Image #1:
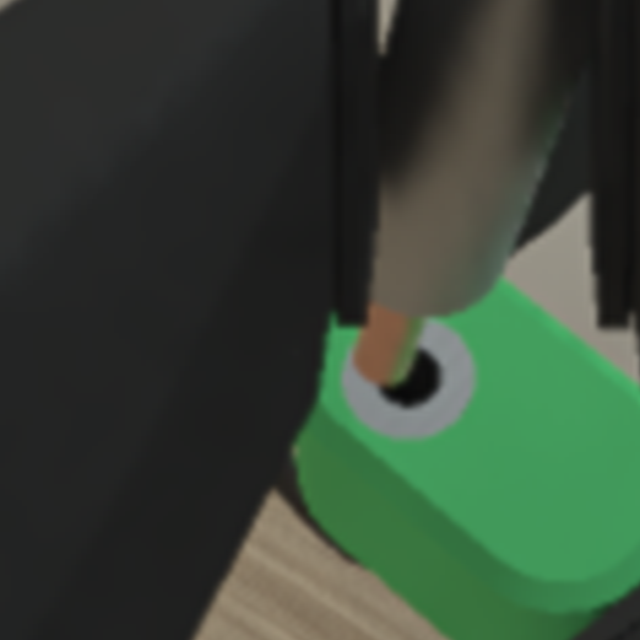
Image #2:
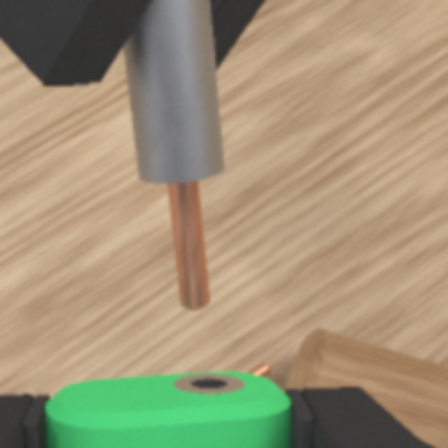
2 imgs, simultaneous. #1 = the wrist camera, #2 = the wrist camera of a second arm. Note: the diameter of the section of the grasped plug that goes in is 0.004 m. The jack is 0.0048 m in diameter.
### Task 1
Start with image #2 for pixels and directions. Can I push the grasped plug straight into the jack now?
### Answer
Not yet. Swing the grasped plug's back end 5° right and 8° farther from the camera, pivoting on its tip. Shift the grasped plug 2 mm right and 3 mm closer to the camera. Then slide it straight in.
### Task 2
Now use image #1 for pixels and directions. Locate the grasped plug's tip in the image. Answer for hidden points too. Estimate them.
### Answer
(380, 361)
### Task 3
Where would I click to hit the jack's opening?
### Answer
(408, 376)
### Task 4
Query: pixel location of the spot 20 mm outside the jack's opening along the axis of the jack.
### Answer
(402, 245)
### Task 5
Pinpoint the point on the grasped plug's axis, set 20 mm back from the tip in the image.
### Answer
(427, 222)
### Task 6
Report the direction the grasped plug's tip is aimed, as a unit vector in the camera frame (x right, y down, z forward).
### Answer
[-0.16, 0.62, 0.77]
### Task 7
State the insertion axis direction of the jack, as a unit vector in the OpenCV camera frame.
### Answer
[0.01, 0.63, 0.78]
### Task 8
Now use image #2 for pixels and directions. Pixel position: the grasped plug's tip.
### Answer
(195, 306)
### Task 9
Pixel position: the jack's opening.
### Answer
(209, 383)
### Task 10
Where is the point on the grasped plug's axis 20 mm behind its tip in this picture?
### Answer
(180, 156)
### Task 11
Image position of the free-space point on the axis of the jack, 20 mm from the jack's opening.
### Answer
(208, 230)
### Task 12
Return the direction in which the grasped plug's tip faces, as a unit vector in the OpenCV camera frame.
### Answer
[0.11, 0.94, 0.33]
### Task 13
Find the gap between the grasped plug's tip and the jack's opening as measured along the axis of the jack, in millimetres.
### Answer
10
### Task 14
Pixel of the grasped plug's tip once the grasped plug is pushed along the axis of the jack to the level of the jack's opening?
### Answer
(196, 377)
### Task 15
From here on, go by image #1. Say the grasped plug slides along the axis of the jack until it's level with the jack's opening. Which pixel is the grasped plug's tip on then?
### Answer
(384, 419)
